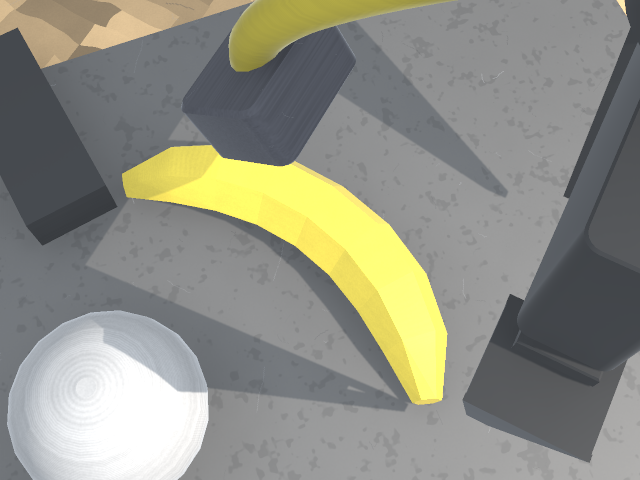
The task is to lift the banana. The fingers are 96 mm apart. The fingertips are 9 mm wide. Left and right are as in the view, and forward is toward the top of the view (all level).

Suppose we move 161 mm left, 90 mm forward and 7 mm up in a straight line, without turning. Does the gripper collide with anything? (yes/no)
no
